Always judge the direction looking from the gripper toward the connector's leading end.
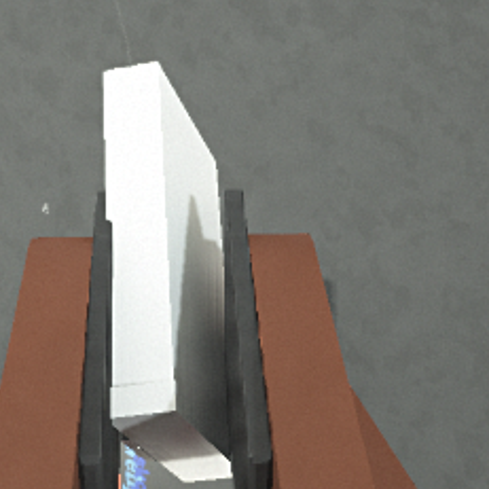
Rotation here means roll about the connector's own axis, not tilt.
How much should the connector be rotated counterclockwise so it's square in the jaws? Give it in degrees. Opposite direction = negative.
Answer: -15
